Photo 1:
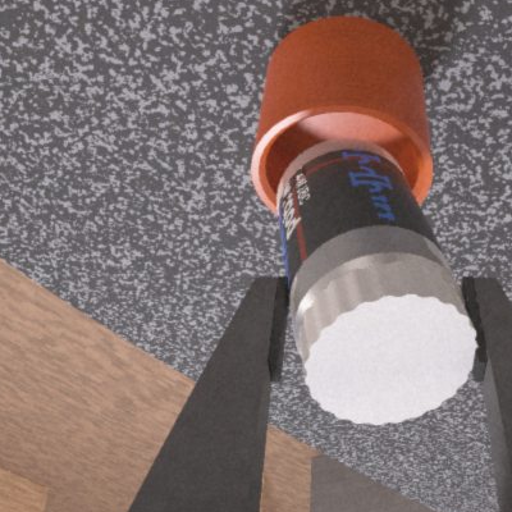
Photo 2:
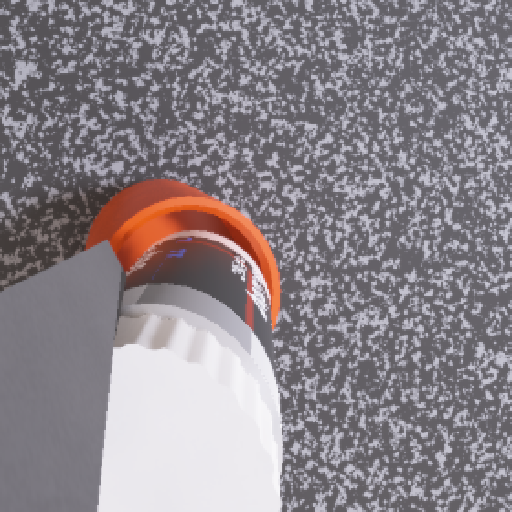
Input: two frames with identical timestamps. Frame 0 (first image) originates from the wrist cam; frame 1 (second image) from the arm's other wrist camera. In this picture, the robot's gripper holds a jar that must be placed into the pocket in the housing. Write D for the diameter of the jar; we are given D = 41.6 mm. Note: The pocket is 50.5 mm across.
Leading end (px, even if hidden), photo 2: (197, 302)
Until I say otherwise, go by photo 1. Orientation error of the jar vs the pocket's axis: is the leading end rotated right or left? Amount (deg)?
8.9° left
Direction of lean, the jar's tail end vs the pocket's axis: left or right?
Right
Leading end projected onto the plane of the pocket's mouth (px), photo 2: (191, 294)
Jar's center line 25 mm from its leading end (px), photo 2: (186, 337)
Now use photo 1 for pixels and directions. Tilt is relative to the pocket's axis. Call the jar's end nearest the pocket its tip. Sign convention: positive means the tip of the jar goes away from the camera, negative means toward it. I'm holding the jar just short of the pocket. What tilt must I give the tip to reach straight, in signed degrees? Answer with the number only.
-18.2
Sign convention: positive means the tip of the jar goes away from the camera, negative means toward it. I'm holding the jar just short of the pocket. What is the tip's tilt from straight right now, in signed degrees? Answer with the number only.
18.2
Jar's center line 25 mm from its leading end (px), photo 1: (354, 236)
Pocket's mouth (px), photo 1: (341, 176)
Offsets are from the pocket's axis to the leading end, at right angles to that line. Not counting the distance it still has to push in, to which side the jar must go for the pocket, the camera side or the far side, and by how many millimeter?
To the camera side, 1 mm.
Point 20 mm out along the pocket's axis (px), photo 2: (205, 320)
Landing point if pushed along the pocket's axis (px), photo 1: (341, 178)
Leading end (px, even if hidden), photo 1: (341, 195)
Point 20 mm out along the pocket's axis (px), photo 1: (340, 222)
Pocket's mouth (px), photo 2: (188, 296)
